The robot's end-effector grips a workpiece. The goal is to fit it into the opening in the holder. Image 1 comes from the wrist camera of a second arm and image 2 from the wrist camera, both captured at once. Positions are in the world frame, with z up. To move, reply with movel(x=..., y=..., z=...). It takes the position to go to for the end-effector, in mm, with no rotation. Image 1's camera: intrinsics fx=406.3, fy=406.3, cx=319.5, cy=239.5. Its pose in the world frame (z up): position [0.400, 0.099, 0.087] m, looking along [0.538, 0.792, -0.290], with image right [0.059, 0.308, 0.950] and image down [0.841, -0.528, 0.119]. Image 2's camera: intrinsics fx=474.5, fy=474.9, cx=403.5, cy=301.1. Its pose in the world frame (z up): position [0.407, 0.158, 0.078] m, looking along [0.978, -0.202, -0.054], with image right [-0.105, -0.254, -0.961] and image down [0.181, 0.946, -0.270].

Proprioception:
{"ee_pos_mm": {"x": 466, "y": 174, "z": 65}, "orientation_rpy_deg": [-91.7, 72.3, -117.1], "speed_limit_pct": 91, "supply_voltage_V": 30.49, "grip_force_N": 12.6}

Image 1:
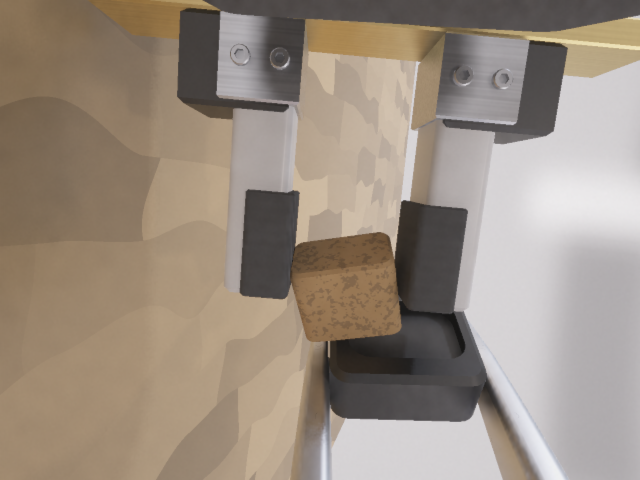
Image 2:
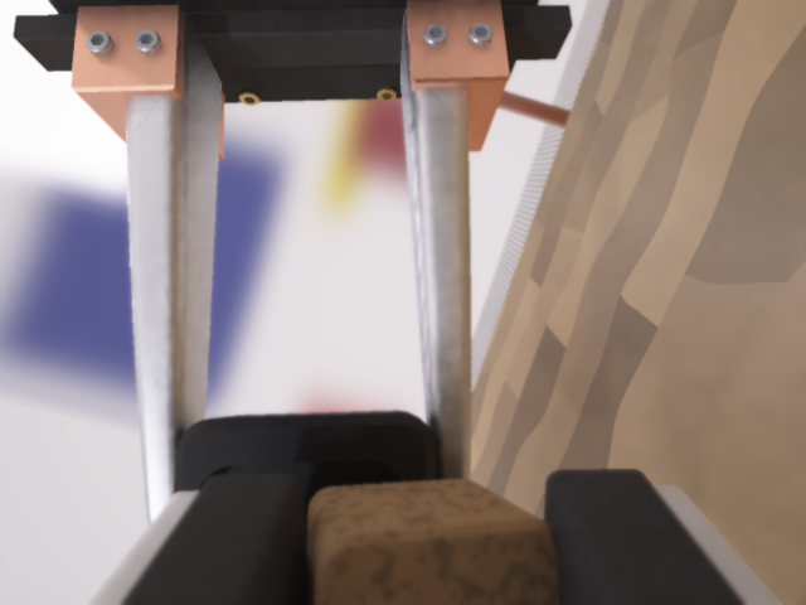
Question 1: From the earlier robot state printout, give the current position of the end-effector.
{"x": 466, "y": 174, "z": 65}

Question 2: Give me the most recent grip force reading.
12.6 N

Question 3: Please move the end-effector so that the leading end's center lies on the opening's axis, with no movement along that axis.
movel(x=467, y=178, z=78)

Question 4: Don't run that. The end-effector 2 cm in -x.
movel(x=446, y=174, z=65)
